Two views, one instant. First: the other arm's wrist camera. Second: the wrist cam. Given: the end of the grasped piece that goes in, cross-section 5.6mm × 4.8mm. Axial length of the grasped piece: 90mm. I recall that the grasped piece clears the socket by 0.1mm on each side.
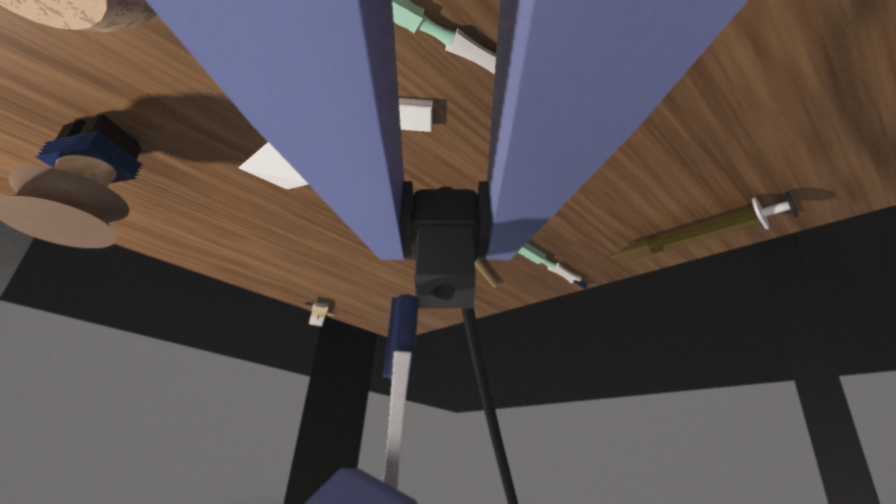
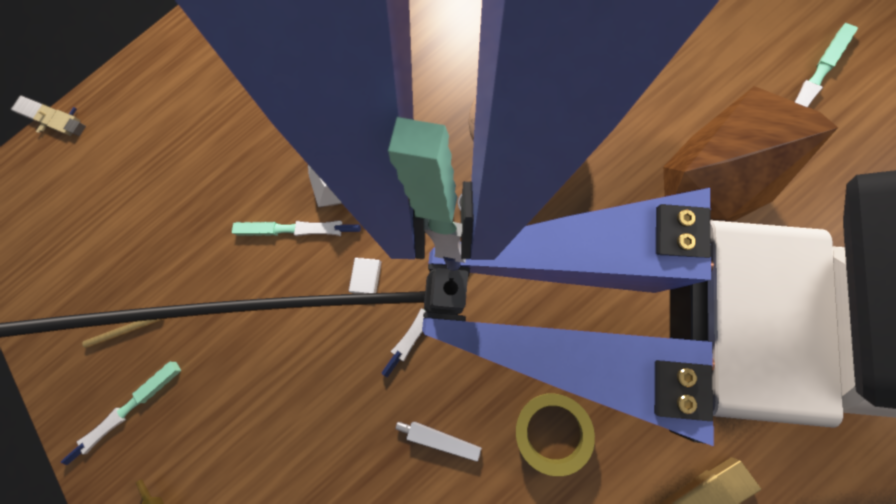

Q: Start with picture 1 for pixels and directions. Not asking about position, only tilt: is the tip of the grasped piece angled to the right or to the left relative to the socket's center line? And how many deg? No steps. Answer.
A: Right, 1 degree
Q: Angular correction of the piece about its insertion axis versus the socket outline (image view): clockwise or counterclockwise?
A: counterclockwise
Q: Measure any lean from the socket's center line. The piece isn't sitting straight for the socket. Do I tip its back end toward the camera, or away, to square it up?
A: Toward
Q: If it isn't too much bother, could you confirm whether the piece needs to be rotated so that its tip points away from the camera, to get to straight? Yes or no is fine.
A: Yes
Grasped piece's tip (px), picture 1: (407, 299)
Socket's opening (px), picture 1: (445, 292)
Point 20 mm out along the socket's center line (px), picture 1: (444, 378)
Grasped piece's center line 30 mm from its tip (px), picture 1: (392, 455)
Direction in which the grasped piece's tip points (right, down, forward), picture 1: [0.03, -0.83, 0.56]
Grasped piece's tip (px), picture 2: (453, 263)
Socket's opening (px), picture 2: (450, 287)
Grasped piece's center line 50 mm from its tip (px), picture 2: (440, 219)
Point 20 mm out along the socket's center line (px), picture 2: (458, 281)
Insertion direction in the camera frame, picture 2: [-0.11, 0.17, 0.98]
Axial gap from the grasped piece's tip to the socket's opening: 1.9 mm
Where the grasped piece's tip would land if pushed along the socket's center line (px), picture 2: (452, 264)
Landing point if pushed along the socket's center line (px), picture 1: (408, 292)
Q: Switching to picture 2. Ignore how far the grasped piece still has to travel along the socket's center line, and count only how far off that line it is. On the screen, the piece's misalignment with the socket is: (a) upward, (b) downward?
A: (a) upward
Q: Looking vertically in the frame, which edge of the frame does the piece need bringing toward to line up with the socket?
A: The bottom edge
